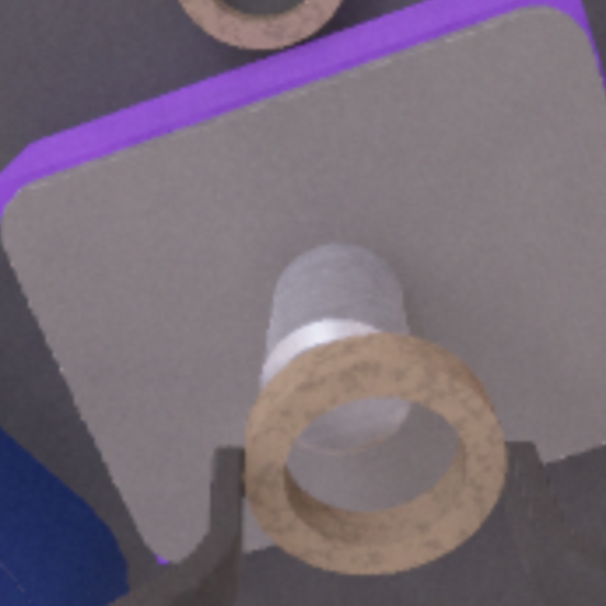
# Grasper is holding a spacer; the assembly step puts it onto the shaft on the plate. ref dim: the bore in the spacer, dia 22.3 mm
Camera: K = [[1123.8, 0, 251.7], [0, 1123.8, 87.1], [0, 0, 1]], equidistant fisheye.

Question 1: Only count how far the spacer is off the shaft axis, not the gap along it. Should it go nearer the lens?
Yes
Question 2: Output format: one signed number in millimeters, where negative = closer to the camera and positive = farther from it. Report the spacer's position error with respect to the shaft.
2.6
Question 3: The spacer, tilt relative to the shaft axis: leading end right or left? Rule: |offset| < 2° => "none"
left
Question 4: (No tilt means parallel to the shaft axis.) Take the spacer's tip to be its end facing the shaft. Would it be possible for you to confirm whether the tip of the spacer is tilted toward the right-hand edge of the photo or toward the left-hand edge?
It is tilted toward the left-hand edge.
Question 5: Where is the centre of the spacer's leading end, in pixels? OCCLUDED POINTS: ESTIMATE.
[371, 441]
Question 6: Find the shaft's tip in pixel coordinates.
[337, 396]
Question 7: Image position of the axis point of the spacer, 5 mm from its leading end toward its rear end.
[374, 464]
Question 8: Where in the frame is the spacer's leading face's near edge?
[371, 332]
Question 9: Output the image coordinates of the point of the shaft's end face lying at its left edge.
[275, 397]
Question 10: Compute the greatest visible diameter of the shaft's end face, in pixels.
125 px
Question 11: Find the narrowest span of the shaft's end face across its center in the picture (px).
109 px
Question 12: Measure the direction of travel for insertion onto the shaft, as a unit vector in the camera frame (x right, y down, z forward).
[0.08, -0.21, 0.98]
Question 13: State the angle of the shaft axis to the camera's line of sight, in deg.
28°
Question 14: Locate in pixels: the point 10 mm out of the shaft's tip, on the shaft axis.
[336, 434]
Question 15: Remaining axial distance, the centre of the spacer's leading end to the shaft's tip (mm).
7.6 mm
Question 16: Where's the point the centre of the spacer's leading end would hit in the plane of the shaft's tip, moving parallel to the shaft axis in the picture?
[370, 412]
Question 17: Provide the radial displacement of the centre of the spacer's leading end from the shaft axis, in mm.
5.0 mm
